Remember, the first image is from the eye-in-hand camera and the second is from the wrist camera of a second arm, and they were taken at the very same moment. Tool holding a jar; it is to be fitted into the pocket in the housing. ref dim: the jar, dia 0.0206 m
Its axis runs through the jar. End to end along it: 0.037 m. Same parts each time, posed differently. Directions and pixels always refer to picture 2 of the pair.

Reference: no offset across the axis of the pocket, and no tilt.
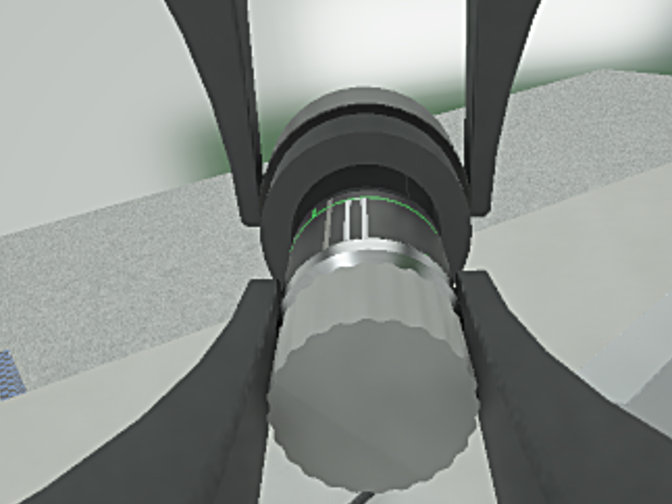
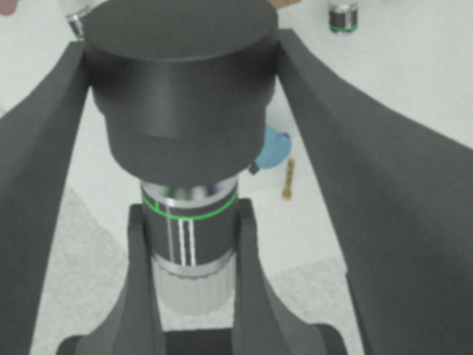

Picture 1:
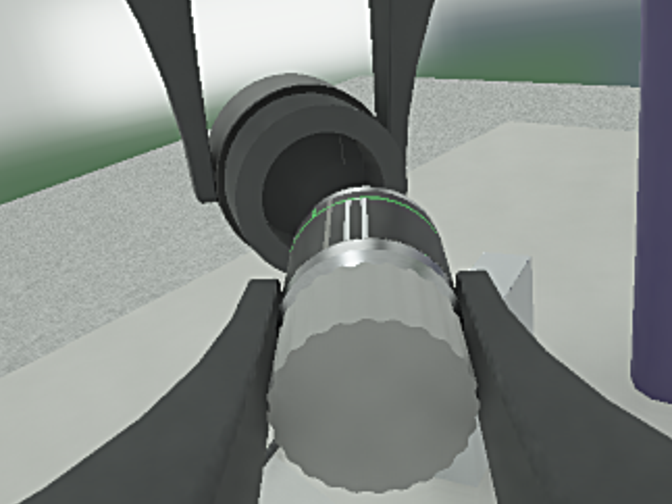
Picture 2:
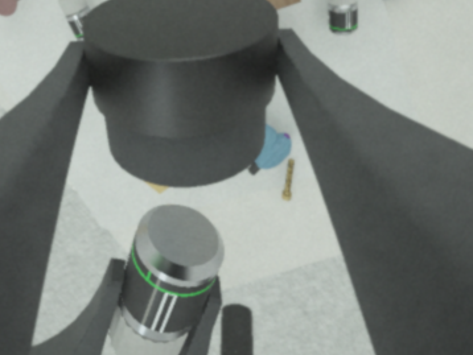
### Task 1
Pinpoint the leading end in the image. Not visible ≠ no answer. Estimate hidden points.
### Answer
[183, 233]
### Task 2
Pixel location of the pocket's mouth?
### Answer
[186, 131]

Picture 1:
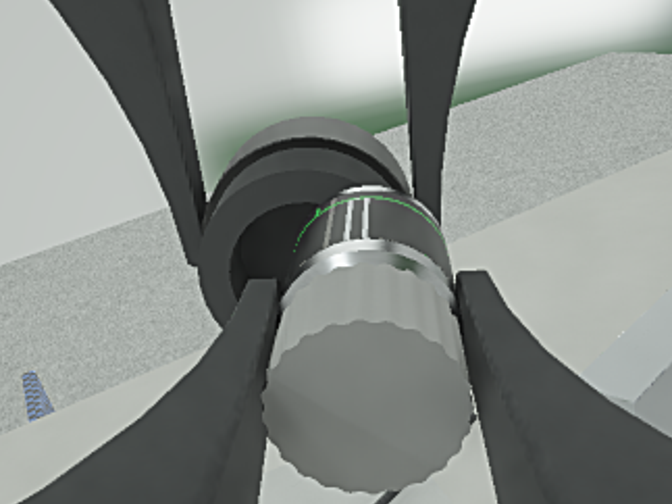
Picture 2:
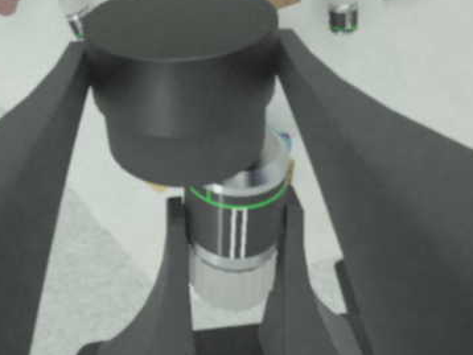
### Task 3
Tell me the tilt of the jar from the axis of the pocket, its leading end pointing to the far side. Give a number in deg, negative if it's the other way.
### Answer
0.0
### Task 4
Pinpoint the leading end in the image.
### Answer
[235, 142]
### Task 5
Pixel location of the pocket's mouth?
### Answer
[186, 131]

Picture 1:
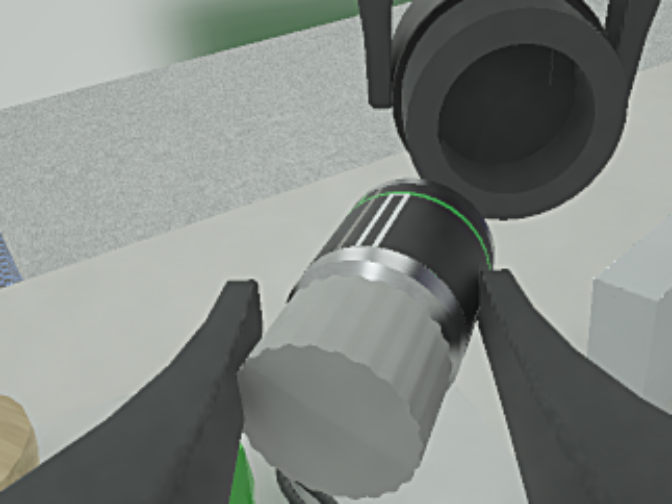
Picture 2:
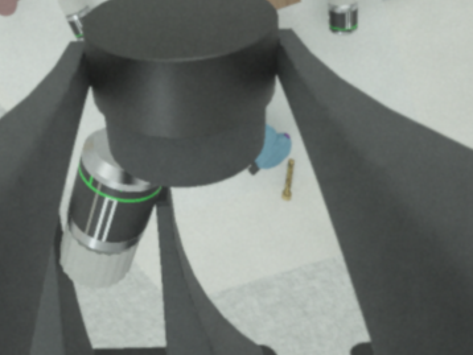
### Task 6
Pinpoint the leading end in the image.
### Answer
[128, 147]
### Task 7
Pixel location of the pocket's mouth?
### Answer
[186, 131]
